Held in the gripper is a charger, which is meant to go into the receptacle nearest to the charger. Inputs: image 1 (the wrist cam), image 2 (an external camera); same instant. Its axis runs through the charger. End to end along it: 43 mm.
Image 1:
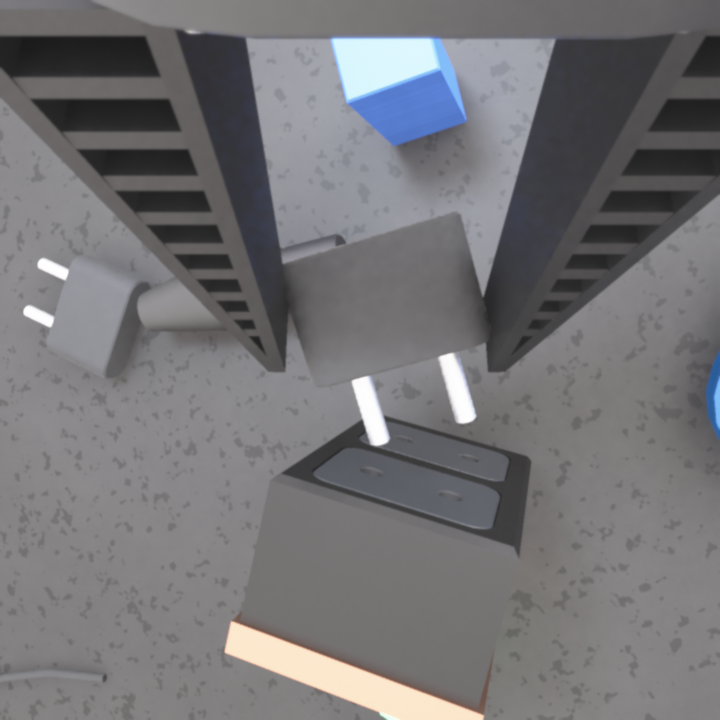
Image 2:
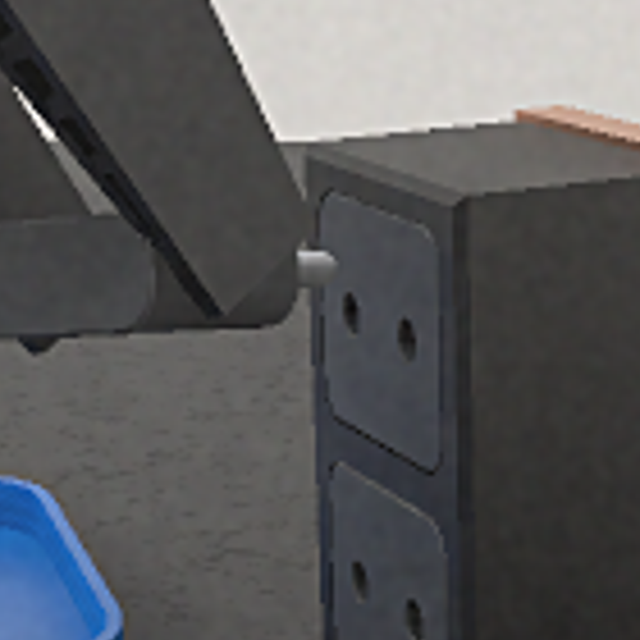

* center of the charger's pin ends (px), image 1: [423, 432]
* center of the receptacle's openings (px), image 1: [410, 483]
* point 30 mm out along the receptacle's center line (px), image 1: [441, 357]
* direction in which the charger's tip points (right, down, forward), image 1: [0.29, 0.94, 0.18]
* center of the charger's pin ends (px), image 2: [270, 272]
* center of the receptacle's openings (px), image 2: [377, 328]
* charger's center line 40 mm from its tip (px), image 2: [49, 279]
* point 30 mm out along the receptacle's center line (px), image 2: [164, 355]
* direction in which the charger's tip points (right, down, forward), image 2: [0.66, -0.10, 0.74]
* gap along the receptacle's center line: 14.5 mm
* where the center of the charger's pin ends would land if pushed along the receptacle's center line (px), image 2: [372, 260]
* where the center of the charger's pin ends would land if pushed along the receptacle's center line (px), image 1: [407, 495]
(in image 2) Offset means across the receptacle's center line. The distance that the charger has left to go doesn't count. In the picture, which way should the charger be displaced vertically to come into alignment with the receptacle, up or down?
Down
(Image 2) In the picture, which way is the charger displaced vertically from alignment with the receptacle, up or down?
Up
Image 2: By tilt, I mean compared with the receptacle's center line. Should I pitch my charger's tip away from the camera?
No.
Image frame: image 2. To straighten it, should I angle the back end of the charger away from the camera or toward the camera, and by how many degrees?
Away from the camera, 29 degrees
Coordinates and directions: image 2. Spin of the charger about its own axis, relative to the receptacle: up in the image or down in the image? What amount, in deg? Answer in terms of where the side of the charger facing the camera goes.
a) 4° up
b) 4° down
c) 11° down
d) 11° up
d
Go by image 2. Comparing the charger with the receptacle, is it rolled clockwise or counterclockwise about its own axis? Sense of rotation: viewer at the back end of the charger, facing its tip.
counterclockwise
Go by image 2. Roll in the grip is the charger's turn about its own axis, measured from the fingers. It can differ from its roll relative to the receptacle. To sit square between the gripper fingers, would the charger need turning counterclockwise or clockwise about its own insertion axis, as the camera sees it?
Counterclockwise
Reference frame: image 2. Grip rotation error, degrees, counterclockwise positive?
-5°
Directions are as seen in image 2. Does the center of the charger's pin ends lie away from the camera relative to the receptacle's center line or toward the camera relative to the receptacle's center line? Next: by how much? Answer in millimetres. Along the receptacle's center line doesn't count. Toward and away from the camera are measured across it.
toward, 0.9 mm
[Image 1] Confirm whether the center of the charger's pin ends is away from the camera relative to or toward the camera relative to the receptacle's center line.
toward
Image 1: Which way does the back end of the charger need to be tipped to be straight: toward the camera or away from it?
The back end needs to be tipped away from the camera.
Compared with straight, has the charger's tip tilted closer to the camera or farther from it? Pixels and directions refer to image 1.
Farther from the camera.
